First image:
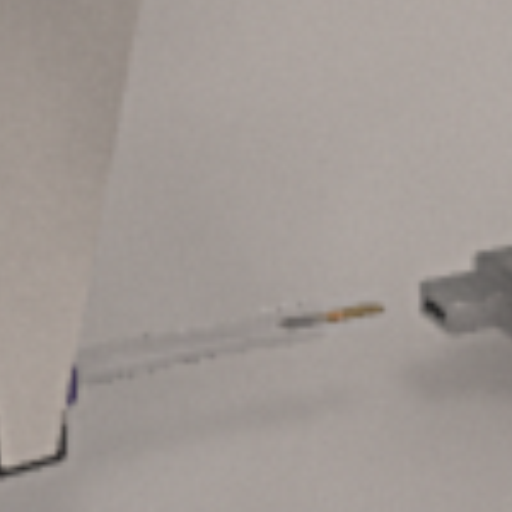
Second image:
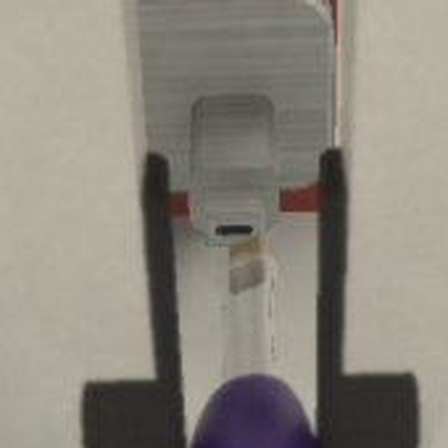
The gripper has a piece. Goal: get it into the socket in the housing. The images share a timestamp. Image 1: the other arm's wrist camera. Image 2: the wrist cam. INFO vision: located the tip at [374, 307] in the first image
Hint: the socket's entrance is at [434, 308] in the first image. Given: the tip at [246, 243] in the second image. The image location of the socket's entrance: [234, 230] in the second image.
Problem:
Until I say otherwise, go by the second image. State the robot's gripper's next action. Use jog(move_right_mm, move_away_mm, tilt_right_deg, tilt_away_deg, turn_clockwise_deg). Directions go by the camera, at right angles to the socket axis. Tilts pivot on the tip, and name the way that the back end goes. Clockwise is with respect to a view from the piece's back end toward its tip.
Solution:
jog(-1.3, 2.3, 0, 0, 20)
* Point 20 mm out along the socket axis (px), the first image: [277, 340]
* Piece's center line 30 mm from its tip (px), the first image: [122, 358]
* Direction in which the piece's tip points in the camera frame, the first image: [0.84, -0.09, 0.54]
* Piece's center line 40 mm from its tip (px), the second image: [250, 428]
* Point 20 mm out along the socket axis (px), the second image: [235, 308]
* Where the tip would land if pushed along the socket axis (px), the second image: [245, 211]
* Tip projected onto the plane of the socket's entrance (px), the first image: [441, 294]

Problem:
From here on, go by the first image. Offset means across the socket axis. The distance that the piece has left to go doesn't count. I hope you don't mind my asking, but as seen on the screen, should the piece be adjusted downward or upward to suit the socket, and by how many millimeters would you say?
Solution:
Downward, 1.4 mm

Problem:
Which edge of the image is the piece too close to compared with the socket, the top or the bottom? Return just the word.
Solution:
top

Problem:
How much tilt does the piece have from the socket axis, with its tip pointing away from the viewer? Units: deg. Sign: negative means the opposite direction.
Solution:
0
